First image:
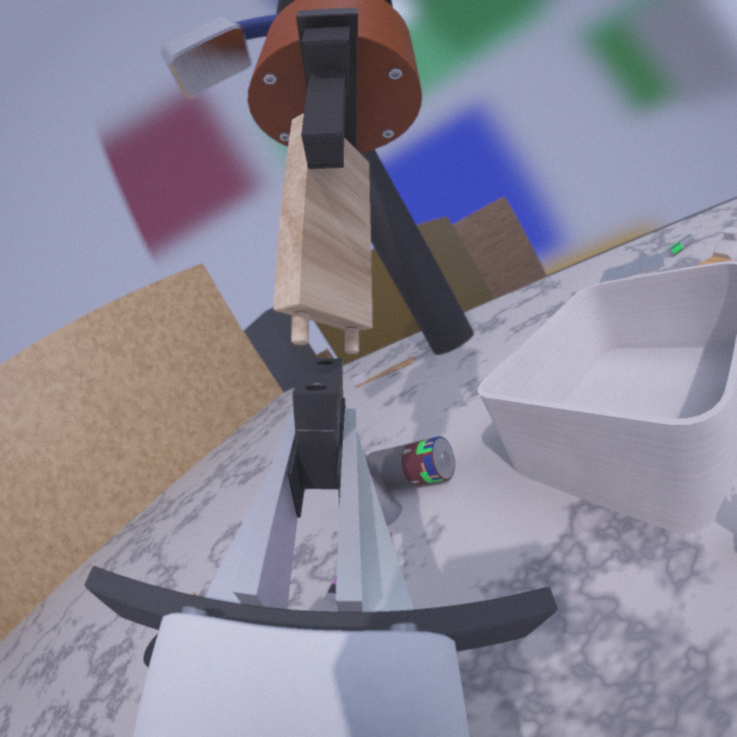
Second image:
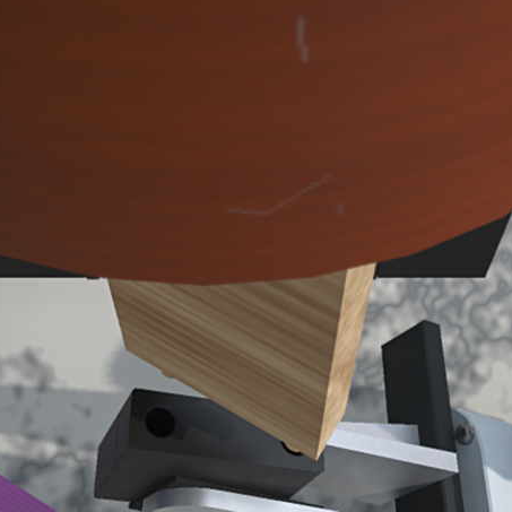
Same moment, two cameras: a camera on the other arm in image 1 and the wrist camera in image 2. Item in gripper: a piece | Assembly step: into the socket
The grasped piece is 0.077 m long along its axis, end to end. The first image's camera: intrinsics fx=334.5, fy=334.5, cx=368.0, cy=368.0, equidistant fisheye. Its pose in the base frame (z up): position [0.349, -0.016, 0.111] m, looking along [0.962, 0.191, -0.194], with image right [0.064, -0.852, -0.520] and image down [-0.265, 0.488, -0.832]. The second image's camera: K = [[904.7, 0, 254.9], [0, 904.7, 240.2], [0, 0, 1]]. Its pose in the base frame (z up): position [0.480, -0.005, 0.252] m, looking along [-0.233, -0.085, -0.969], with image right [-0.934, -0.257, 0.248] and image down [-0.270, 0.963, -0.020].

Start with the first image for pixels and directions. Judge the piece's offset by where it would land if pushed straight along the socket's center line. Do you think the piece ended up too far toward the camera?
No

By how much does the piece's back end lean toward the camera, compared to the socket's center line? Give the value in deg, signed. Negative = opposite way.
-20

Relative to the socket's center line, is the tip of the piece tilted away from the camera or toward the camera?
toward

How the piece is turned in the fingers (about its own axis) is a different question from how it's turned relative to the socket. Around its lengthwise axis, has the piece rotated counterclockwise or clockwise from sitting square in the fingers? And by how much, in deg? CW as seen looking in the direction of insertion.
clockwise, 32°

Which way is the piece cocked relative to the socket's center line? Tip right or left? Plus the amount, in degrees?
left, 1°

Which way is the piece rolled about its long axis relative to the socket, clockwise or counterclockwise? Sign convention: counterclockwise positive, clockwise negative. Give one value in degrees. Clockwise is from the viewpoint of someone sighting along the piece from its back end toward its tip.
-32
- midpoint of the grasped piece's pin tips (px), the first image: (328, 349)
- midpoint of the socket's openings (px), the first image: (321, 373)
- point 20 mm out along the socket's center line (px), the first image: (319, 302)
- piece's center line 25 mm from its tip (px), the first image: (329, 267)
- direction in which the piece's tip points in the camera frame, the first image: [0.02, 1.00, -0.08]
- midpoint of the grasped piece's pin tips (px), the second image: (233, 403)
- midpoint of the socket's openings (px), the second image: (229, 430)
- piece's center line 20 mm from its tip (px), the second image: (231, 350)
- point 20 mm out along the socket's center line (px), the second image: (271, 384)
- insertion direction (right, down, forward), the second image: [-0.35, 0.52, 0.78]
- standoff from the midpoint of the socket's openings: 7 mm
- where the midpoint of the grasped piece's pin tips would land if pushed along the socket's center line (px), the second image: (221, 417)
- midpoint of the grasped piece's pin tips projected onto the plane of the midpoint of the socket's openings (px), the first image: (329, 371)

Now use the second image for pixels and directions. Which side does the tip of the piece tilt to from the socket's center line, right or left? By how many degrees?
right, 20°

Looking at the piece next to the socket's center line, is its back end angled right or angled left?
left
